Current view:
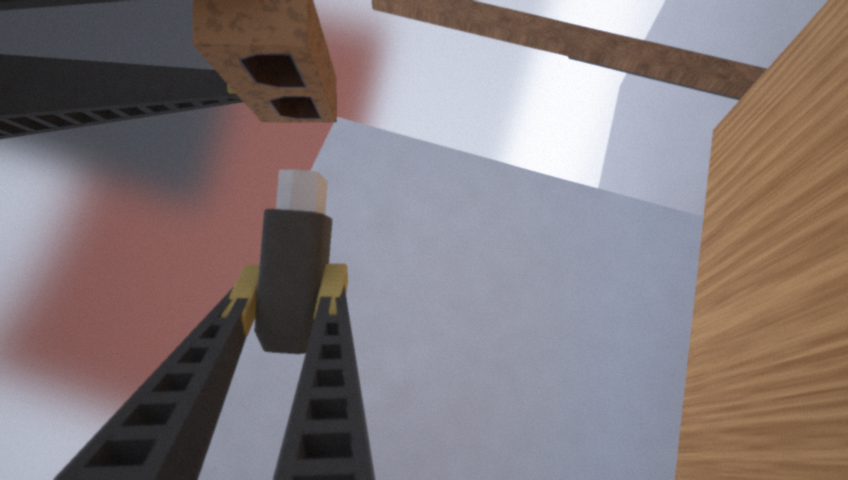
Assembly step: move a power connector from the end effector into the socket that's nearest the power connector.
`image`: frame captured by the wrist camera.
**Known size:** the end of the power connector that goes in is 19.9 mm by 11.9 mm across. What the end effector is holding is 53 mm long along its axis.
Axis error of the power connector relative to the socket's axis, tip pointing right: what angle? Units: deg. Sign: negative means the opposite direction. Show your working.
Tip at [304, 174]
50 mm back along its center line: [290, 338]
If it were straight, that would be at [304, 339]
The difference has a component of 13.7 px left
At about 3.42 px/mm, that's 13.7 / 3.42 = 4.0 mm
Its back end leans asin(4.0 / 50) = 5° that way, so its tip points right
Final answer: 5
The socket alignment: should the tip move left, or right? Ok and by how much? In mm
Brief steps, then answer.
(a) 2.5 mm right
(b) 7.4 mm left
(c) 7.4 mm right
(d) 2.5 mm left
Tip at [304, 174], socket at [295, 108]
Gap along the axis ≈ 21.9 mm
Pushed straight in, it lands at [303, 104]
Its miss has a component of 8.3 px right
Scale that way ≈ 3.31 px/mm
Offset = 8.3 / 3.31 = 2.5 mm
Final answer: d
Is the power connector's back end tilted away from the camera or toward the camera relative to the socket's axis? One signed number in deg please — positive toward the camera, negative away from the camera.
-4
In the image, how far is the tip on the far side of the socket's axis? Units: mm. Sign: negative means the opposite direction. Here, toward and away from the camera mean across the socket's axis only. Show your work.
Tip at [304, 174], socket at [295, 108]
Gap along the axis ≈ 21.9 mm
Pushed straight in, it lands at [303, 104]
Its miss has a component of 4.3 px toward the camera
Scale that way ≈ 1.05 px/mm
Offset = 4.3 / 1.05 = 4.1 mm
Final answer: -4.1
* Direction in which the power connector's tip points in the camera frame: [0.08, -1.00, 0.02]
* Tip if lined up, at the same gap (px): [295, 176]
